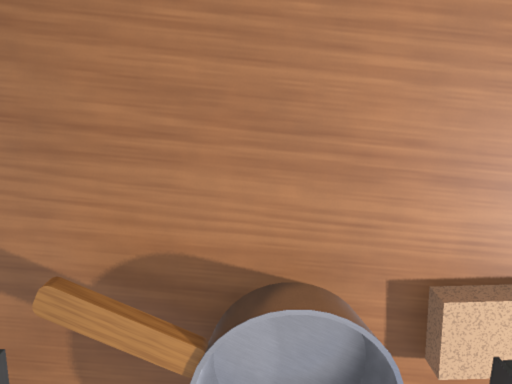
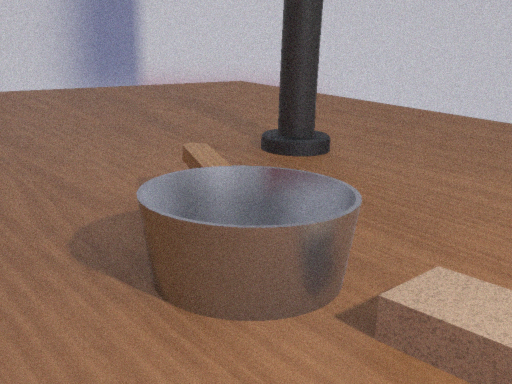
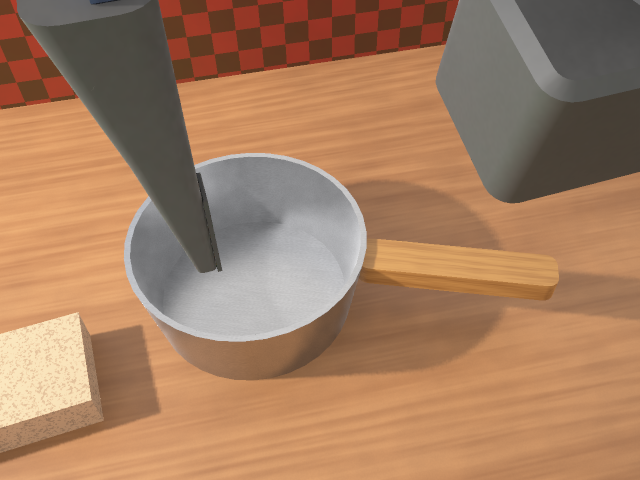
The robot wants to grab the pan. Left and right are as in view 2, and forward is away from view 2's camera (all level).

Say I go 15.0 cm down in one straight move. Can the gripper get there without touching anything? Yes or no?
Yes
